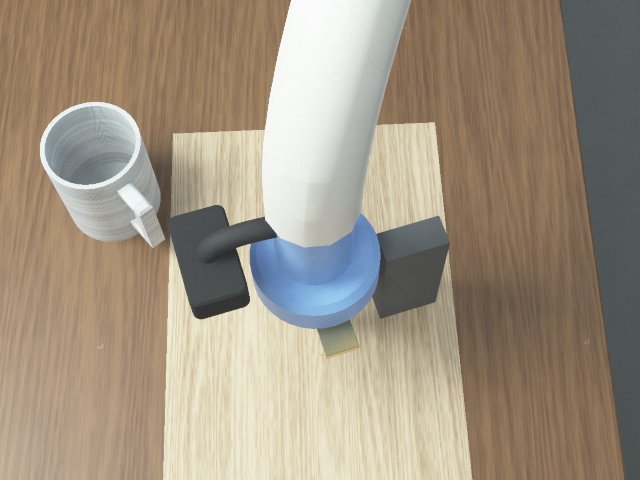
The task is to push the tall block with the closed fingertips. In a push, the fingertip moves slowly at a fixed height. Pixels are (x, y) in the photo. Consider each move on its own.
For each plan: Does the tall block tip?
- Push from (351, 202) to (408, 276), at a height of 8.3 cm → Yes
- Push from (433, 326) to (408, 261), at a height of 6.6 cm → Yes
